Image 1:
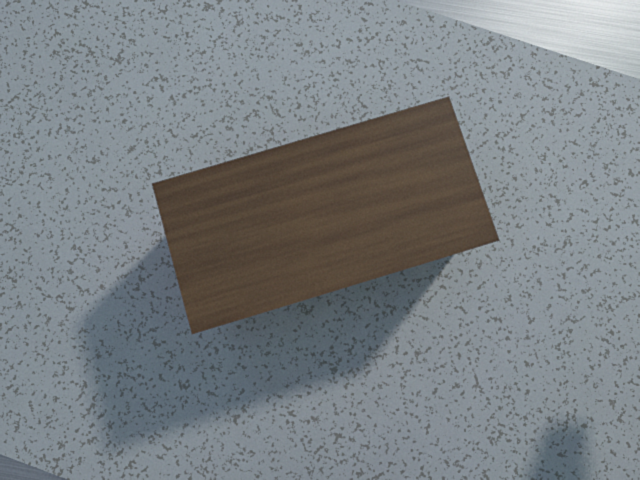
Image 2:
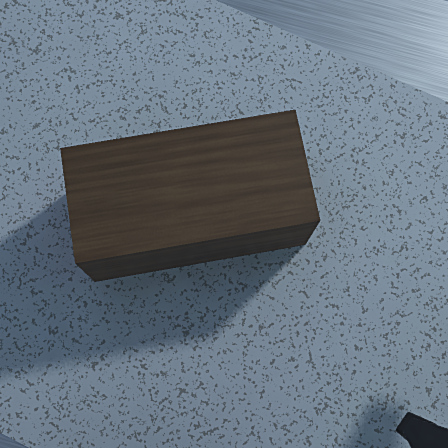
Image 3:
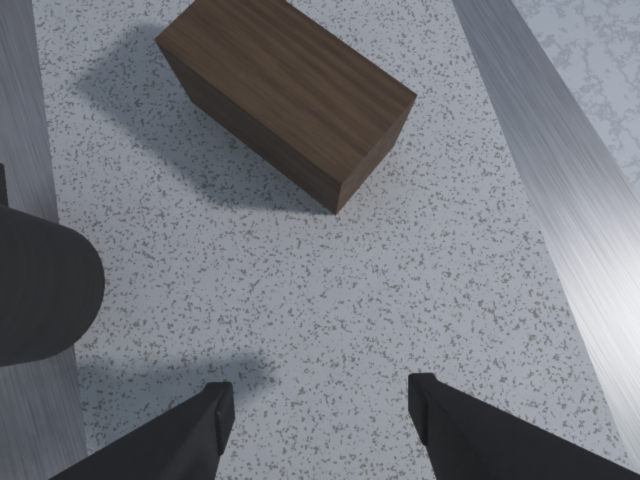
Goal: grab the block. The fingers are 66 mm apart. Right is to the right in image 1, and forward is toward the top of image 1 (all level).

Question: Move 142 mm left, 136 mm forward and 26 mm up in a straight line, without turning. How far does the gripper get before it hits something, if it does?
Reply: All the way
